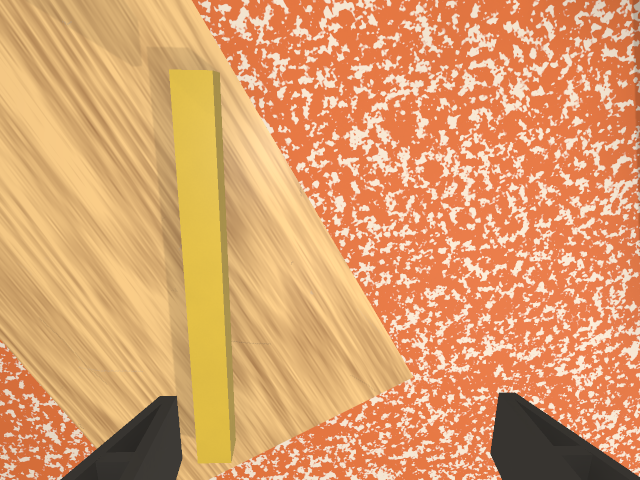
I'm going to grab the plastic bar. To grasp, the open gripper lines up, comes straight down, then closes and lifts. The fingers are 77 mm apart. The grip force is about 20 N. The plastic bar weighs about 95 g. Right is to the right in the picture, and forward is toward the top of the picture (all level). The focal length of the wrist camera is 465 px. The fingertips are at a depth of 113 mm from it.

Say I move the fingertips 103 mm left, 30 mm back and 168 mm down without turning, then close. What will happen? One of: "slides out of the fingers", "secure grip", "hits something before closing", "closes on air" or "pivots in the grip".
hits something before closing
